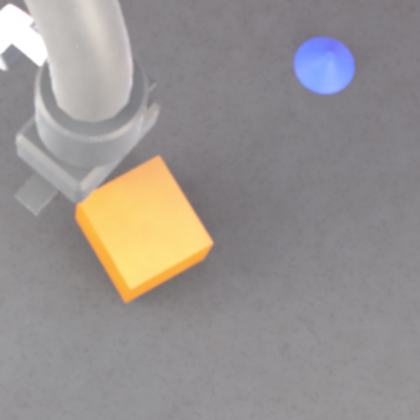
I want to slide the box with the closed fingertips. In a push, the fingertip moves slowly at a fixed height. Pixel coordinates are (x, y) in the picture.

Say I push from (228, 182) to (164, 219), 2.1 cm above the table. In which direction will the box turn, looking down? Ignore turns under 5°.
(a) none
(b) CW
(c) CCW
a
